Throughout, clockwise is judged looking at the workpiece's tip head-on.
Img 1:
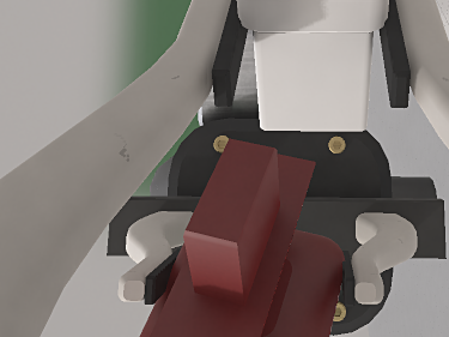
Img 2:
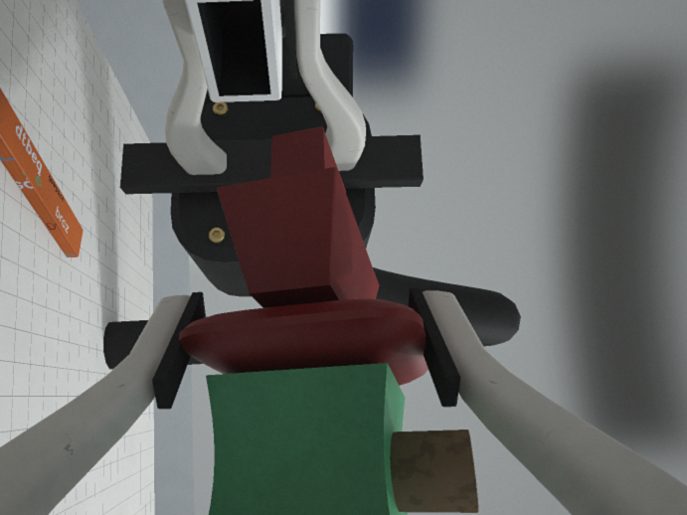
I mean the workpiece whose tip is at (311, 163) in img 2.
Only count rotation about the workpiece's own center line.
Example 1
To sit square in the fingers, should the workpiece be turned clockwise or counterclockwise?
counterclockwise

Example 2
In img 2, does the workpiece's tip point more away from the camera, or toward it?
away

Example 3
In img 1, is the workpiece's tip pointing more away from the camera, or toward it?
toward
